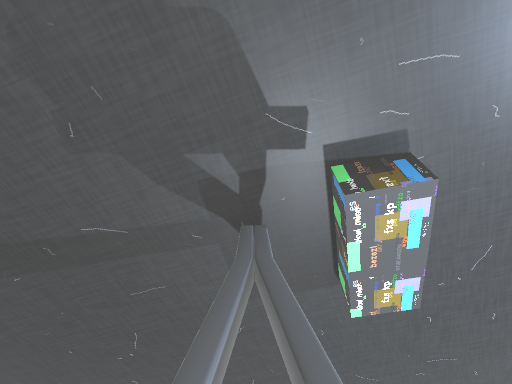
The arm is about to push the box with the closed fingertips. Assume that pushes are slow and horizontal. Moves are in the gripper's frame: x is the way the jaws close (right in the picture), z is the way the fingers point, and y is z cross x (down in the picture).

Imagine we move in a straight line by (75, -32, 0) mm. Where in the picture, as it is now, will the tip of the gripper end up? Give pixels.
(407, 184)

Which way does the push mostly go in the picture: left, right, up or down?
right

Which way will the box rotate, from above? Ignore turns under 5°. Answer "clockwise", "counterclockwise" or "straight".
clockwise

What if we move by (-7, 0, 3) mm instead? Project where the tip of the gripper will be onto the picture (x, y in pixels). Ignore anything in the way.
(241, 234)
